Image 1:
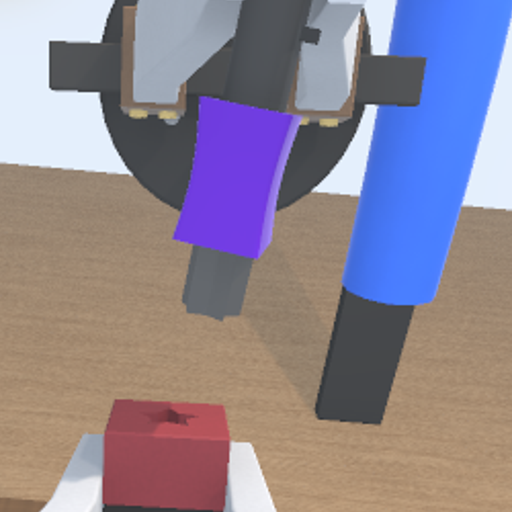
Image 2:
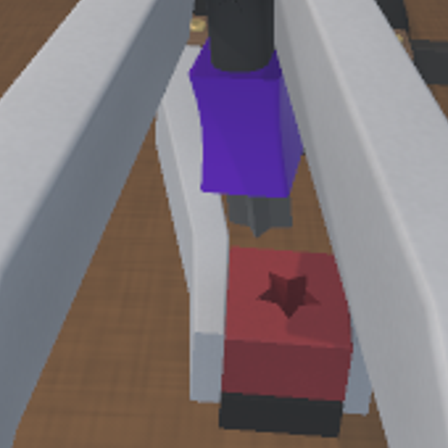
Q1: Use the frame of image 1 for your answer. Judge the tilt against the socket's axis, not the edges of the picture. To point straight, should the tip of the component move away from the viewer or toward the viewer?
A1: toward
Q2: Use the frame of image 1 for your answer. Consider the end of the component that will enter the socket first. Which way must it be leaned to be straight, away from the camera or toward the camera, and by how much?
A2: Toward the camera, 5°
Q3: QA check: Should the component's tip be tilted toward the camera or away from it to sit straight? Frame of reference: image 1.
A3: The tip should be tilted 5° toward the camera.
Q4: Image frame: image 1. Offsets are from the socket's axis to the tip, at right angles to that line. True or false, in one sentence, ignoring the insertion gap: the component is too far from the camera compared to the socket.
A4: True, it is too far from the camera.
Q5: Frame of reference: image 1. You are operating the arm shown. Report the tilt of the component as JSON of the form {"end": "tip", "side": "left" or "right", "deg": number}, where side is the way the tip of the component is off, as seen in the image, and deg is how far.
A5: {"end": "tip", "side": "left", "deg": 8}
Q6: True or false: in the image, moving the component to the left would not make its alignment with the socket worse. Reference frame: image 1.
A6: True
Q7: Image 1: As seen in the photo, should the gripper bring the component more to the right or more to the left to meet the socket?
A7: It should bring it more to the left.
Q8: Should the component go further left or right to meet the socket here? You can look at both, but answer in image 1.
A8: left
